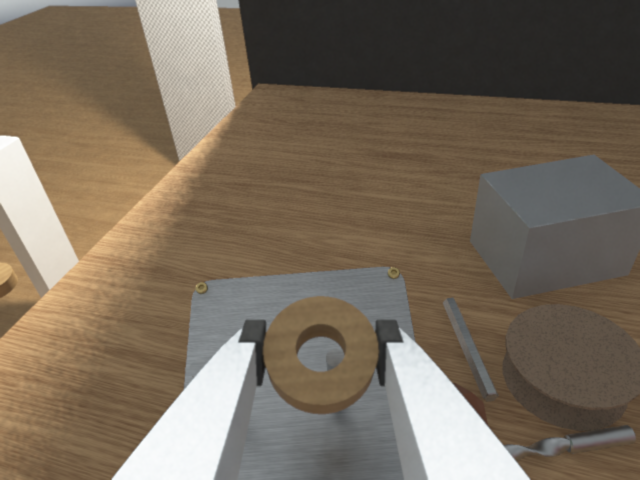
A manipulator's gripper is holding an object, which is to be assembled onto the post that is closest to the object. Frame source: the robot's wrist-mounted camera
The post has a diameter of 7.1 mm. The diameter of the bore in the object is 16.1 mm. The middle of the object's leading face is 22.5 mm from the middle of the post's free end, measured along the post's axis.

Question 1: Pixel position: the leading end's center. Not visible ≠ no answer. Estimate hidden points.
(320, 359)

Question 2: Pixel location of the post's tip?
(335, 357)

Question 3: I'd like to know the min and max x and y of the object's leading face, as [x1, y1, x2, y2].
[266, 310, 375, 414]

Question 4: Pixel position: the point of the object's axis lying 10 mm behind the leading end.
(320, 348)

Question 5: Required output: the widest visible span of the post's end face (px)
19 px

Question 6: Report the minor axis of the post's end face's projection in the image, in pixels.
18 px

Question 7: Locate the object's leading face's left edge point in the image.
(266, 363)

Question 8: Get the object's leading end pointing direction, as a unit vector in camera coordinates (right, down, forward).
[0.00, 0.55, 0.84]

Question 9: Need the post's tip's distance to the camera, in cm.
19.6 cm

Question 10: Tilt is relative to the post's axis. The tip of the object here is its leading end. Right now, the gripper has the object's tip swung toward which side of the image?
Left

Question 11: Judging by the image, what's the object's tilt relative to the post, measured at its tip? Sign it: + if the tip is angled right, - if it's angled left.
-2.8°

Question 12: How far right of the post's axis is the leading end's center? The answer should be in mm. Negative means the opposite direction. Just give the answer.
-5

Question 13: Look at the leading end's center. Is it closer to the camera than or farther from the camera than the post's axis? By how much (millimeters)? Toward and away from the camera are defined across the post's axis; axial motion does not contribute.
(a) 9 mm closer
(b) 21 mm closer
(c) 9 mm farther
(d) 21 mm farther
a

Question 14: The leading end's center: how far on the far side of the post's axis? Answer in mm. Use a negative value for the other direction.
-9
